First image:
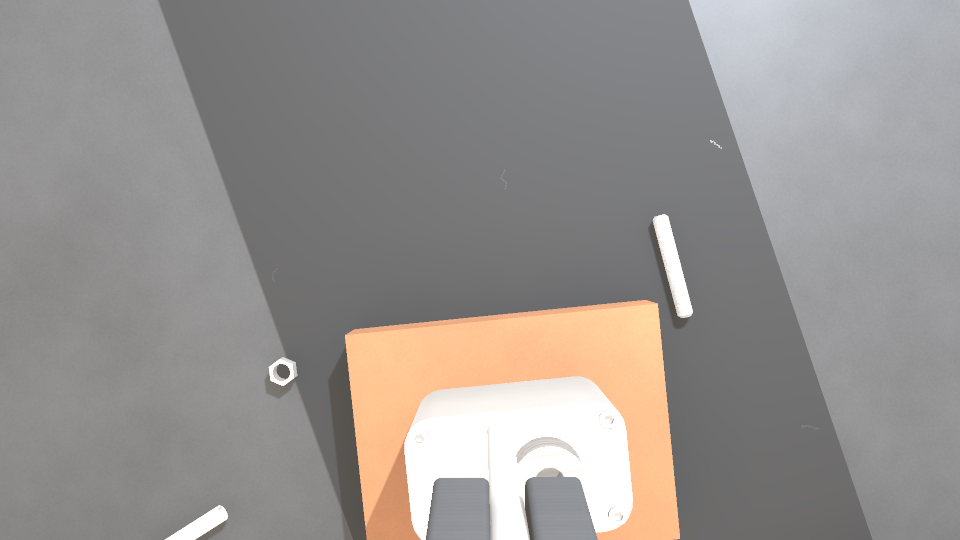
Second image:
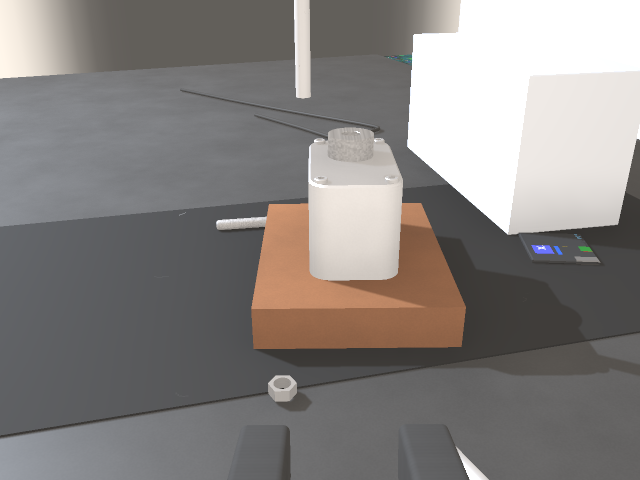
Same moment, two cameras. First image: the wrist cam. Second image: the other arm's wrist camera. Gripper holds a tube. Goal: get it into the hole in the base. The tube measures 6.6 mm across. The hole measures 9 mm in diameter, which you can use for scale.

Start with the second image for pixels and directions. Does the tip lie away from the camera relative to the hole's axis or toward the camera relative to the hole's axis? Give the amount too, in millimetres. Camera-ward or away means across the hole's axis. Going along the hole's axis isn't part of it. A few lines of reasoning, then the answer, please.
The second image: tip at (303, 96), hole at (350, 133)
The first image: tip at (499, 431), hole at (550, 483)
Let g be the gap along the axis, d the offset away from the second image's camera, and s the offset to the right in the second image
s ≈ -22.0 mm
In the second image it looks 16.0 mm out along the axis: 0.96 g + 0.26 d + 0.01 s = 16.0
In the first image it looks -9.3 mm across the axis (right is positive): 0.98 d - 0.19 s = -9.3
Solving: g = 20.6 mm, d = -13.8 mm
So: toward, 13.8 mm

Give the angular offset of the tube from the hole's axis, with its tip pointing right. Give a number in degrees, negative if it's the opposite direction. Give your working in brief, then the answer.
Tip at (303, 96)
30 mm back along its center line: (302, 25)
If it were straight, that would be at (302, 25)
The difference has a component of 0.2 px left
At about 2.35 px/mm, that's 0.2 / 2.35 = 0.1 mm
Its tail end leans asin(0.1 / 30) = 0° that way
So: 0
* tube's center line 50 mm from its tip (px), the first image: (505, 496)
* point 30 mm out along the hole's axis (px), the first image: (561, 522)
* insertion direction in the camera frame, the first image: [0.01, -0.03, 1.00]
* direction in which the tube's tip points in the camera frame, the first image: [0.00, -0.02, 1.00]
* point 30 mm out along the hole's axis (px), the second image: (352, 69)
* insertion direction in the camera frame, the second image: [0.00, 0.91, 0.42]
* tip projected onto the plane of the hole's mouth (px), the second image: (304, 141)
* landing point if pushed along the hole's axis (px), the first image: (498, 413)
